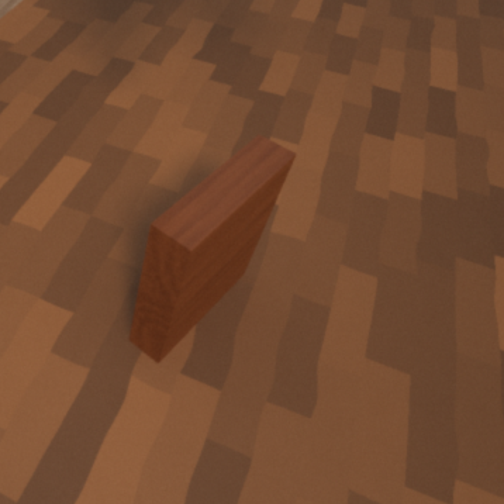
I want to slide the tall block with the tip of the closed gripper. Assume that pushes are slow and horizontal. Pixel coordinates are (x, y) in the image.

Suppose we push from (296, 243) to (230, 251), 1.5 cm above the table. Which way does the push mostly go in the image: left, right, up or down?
left

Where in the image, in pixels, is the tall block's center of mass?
(206, 254)

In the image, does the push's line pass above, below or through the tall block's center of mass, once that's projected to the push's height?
Above it

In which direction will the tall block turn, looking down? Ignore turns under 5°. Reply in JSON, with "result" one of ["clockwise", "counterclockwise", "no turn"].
{"result": "counterclockwise"}
